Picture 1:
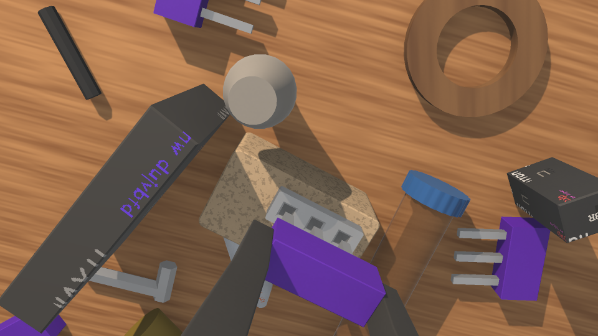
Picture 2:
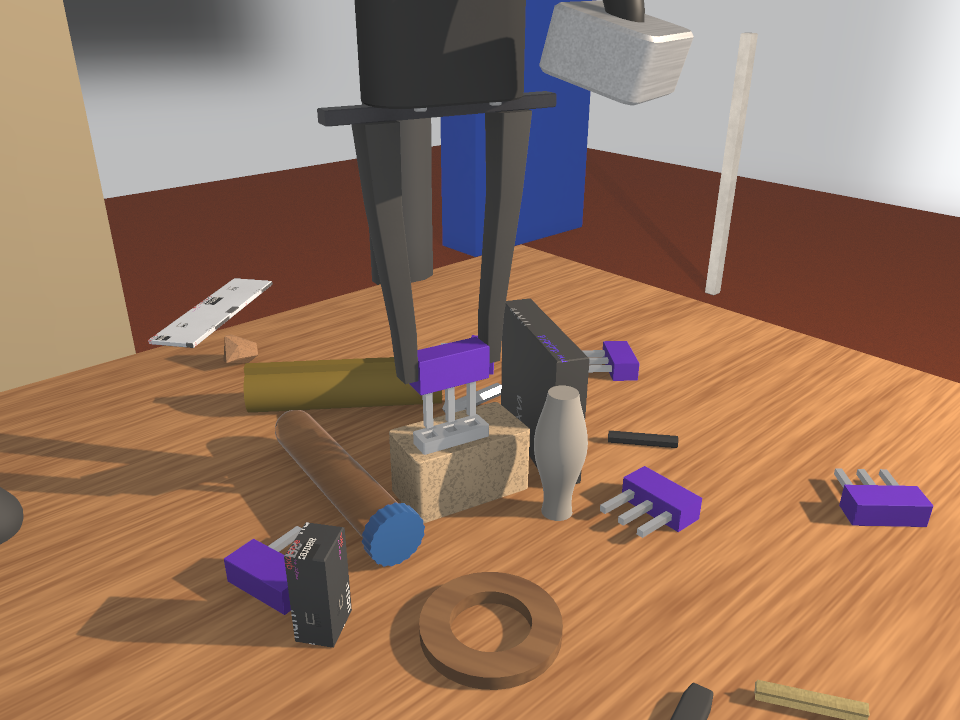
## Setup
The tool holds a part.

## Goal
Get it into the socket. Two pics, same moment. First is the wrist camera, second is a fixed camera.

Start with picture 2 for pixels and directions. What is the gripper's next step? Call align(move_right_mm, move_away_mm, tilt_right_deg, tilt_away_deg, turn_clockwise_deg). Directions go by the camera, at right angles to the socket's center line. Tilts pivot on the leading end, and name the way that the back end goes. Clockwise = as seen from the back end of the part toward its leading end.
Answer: align(0.5, 0.0, 0, 0, 0)
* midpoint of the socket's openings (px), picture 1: x=314, y=226
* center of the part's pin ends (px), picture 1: x=315, y=231
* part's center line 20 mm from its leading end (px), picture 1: x=318, y=255
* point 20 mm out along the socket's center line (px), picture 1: x=316, y=248
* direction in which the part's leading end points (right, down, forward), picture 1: [0.00, -0.26, 0.96]
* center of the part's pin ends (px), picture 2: x=450, y=420
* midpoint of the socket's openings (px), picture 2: x=451, y=428
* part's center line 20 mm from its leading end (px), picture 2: x=449, y=384
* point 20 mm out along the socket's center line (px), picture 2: x=450, y=393
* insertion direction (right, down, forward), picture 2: [0.00, 0.90, 0.43]
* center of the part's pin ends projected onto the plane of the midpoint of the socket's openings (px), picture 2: x=450, y=428
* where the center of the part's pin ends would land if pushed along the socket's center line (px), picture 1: x=315, y=227
